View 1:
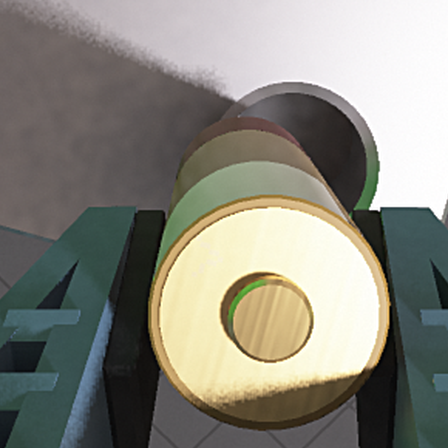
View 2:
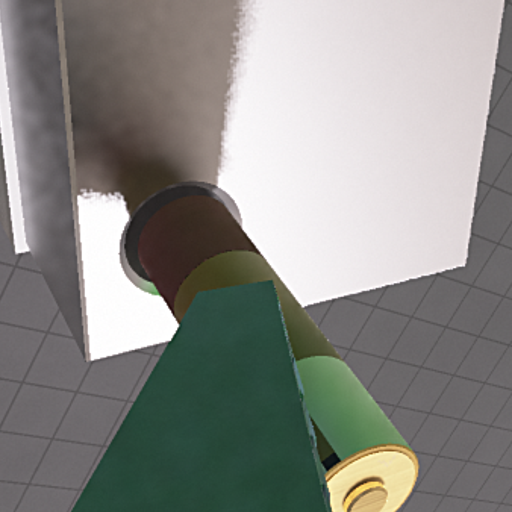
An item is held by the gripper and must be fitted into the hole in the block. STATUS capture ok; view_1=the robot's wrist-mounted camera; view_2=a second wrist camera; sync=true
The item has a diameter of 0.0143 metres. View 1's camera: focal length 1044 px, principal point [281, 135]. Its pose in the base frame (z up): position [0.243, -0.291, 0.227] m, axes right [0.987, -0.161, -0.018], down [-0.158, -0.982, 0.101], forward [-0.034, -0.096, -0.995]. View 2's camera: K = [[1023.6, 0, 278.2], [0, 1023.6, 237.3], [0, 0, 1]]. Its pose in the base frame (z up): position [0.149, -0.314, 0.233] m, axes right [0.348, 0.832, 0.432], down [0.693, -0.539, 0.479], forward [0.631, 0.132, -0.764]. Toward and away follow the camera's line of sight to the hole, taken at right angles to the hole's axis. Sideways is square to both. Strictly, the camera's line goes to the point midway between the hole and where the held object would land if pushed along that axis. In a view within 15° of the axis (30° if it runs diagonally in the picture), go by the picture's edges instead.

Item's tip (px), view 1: [244, 182]
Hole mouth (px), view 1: [292, 168]
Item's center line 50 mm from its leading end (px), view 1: [270, 316]
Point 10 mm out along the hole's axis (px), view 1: [291, 181]
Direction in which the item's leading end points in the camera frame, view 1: [-0.07, -0.11, 0.99]
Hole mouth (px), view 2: [182, 240]
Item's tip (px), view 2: [185, 237]
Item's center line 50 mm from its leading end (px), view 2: [362, 497]
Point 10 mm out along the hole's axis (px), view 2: [207, 274]
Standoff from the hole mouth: 7 mm
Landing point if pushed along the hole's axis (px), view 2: [168, 215]
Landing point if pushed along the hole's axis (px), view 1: [247, 174]

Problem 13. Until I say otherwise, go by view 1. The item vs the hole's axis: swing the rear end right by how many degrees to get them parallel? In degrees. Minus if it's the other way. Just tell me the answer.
-5

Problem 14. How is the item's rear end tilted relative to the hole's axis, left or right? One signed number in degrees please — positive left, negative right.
-5

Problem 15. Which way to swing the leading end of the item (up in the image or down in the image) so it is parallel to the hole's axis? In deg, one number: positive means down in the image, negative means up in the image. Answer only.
1

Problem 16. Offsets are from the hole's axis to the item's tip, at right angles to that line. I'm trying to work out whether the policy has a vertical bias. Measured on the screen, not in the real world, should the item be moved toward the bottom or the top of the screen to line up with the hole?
Top

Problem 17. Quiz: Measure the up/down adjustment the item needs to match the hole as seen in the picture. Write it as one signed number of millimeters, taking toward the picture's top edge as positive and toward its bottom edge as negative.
+1 mm

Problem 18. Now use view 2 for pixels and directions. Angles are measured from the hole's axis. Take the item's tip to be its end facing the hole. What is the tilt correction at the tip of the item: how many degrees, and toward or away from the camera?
4° away from the camera

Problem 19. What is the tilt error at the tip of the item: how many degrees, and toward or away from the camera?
4° toward the camera
